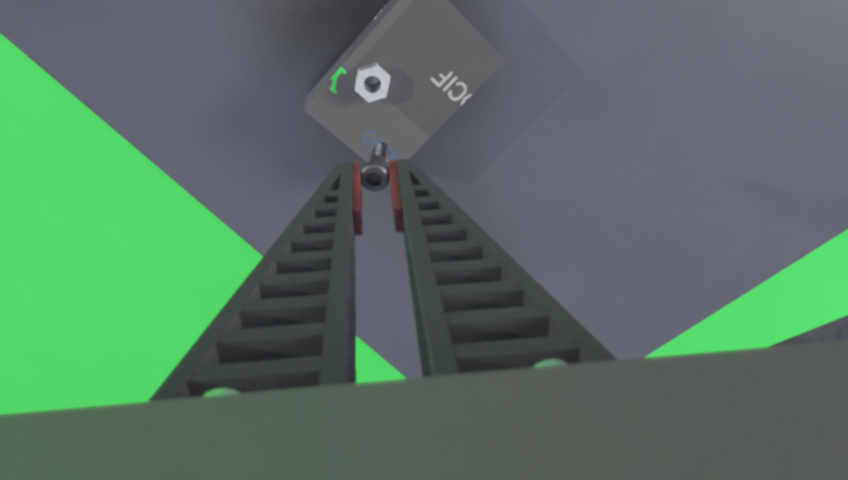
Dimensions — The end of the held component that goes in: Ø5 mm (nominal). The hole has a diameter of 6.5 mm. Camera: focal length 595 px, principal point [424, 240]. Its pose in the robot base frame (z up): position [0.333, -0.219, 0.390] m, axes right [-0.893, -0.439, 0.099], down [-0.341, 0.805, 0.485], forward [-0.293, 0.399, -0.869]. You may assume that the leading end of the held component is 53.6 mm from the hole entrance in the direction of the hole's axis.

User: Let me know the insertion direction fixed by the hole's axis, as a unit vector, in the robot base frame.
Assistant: [0.00, 0.00, -1.00]

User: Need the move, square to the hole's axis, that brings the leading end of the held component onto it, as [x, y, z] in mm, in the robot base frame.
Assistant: [3.4, -4.2, 0.0]

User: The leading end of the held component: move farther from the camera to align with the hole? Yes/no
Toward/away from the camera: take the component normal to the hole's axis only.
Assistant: No

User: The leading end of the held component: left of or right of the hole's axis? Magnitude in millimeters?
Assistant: 0.9 mm right

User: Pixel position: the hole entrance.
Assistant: [372, 84]

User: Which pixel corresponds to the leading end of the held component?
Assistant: [381, 149]

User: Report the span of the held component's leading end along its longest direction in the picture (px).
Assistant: 16

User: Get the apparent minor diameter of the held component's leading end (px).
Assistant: 15

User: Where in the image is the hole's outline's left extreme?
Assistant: [363, 85]

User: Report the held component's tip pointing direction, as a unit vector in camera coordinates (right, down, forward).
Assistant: [0.03, -0.48, 0.87]

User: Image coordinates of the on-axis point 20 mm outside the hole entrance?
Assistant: [373, 99]

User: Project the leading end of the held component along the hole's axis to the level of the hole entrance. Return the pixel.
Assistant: [376, 98]

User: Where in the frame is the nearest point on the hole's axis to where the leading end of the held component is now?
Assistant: [376, 132]
